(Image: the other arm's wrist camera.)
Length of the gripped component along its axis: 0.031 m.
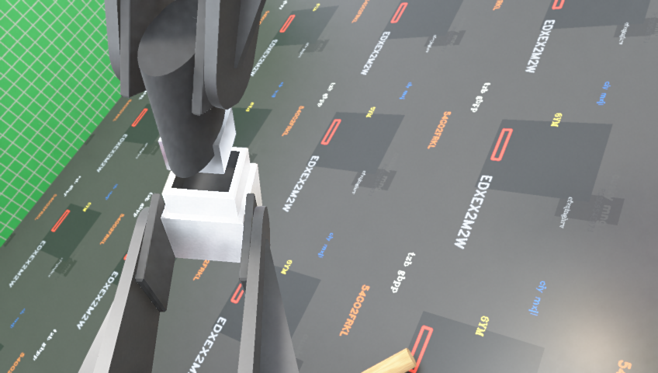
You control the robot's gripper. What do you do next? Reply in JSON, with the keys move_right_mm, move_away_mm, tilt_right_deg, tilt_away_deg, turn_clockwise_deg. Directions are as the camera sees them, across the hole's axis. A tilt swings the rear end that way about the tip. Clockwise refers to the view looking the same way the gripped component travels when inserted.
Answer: {"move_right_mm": 0.0, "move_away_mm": 0.0, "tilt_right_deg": 0, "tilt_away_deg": 0, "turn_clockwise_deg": 0}
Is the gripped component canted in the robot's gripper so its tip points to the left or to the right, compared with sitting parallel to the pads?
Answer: right
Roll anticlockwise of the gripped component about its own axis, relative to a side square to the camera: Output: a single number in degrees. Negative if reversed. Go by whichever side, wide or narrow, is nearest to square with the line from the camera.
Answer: -22.2
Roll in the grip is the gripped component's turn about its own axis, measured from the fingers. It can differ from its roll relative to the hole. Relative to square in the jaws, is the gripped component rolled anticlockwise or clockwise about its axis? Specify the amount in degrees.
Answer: anticlockwise, 11.3°
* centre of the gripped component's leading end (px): [202, 152]
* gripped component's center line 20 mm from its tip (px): [186, 81]
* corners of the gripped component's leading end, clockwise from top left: [183, 133], [234, 136], [223, 174], [169, 170]
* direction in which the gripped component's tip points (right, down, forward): [-0.02, 0.66, 0.75]
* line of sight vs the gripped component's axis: 46.4°
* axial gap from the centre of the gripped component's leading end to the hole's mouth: 5.3 mm
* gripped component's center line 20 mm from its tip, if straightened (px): [186, 81]
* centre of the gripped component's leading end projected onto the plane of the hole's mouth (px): [206, 169]
